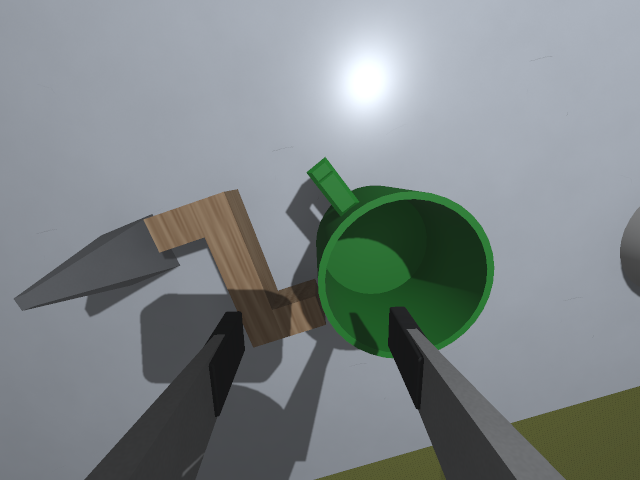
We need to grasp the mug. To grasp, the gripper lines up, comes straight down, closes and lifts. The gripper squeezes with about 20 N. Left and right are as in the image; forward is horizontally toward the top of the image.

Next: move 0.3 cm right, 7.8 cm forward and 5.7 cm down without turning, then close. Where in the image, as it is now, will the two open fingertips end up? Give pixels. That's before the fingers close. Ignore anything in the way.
(264, 150) and (374, 148)

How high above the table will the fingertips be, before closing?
4.1 cm

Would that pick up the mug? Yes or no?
No

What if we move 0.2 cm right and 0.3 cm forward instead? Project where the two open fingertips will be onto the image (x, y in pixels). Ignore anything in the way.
(249, 323) and (394, 319)

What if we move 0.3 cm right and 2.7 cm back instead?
(253, 386) and (390, 381)
